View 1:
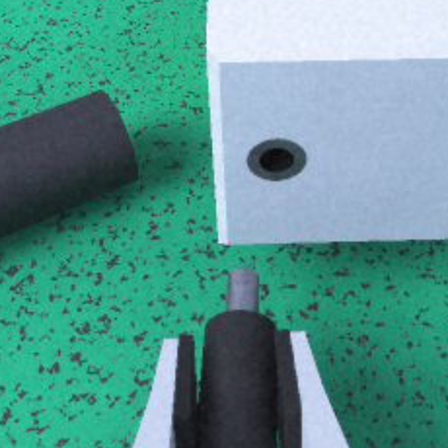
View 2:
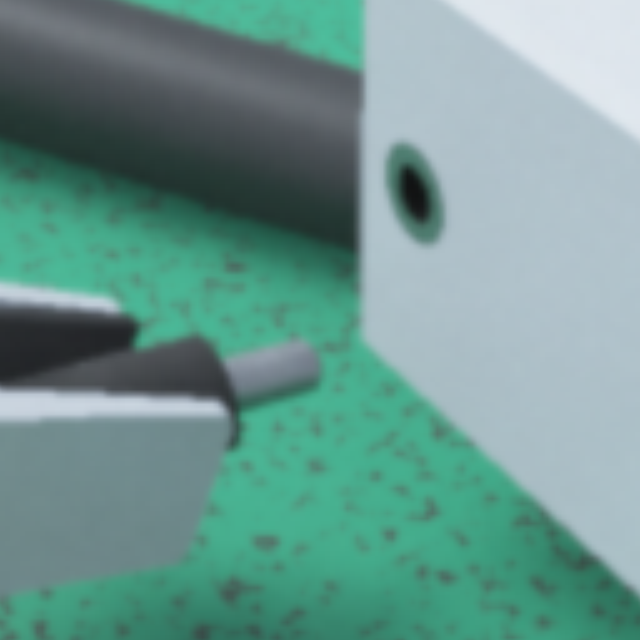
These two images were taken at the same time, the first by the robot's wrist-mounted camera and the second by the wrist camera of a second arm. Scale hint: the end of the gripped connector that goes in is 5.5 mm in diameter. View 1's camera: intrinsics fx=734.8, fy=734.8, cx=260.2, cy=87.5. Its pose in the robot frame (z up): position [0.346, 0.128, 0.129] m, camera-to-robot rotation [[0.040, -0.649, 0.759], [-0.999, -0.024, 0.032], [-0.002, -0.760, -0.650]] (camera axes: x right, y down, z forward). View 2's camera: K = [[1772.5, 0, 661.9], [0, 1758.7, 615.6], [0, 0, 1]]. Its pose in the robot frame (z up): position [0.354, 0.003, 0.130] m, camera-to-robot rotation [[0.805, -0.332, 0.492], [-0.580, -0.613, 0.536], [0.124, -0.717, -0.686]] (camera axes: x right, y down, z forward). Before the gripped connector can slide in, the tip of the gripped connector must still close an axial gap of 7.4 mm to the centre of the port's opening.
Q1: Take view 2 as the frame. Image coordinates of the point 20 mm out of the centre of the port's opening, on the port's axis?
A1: (221, 250)
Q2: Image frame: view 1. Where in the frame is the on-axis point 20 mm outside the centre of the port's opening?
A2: (283, 262)
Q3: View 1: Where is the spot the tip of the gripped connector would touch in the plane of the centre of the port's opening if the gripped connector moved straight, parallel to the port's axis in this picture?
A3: (243, 239)
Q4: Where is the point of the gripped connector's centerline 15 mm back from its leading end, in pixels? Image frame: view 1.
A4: (240, 353)
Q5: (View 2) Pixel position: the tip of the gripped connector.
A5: (314, 363)
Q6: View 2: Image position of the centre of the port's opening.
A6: (414, 194)
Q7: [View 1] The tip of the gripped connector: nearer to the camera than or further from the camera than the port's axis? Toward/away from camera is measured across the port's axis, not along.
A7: Further
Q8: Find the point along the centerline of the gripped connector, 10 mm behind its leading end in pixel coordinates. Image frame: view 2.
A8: (222, 389)
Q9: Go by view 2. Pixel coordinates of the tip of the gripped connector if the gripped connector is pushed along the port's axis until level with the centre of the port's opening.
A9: (377, 341)
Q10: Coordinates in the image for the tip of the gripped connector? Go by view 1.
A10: (243, 274)
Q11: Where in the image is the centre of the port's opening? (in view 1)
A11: (276, 160)
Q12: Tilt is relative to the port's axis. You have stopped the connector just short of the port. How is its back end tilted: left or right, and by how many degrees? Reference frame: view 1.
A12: Left, 3°
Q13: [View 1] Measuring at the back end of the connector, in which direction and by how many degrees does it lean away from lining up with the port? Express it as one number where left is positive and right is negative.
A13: +3°
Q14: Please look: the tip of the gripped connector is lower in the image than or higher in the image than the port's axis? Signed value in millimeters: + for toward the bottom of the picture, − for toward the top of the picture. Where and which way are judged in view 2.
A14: 12
